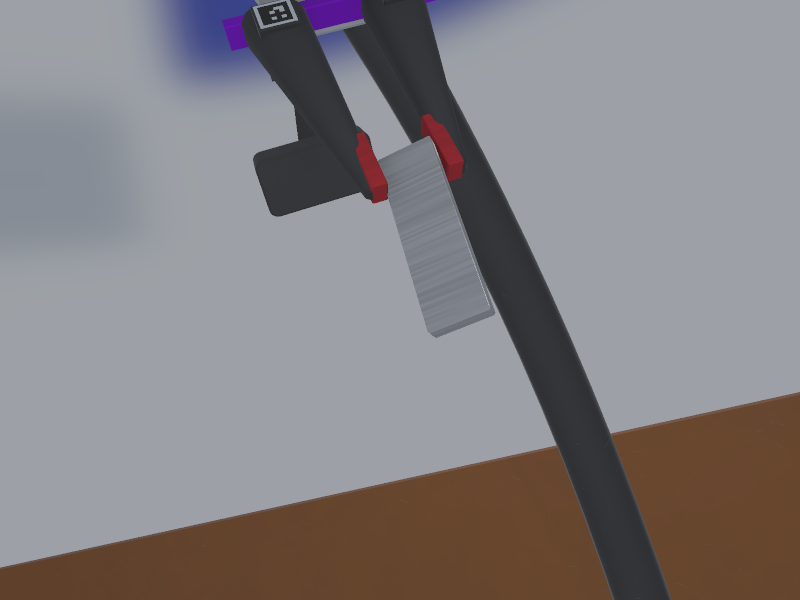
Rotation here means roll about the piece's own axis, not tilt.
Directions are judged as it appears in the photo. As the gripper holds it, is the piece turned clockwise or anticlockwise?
Anticlockwise
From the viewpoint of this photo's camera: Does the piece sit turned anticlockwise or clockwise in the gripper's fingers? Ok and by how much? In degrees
22° anticlockwise
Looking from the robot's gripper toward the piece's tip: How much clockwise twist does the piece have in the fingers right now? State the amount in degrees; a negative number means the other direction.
+22
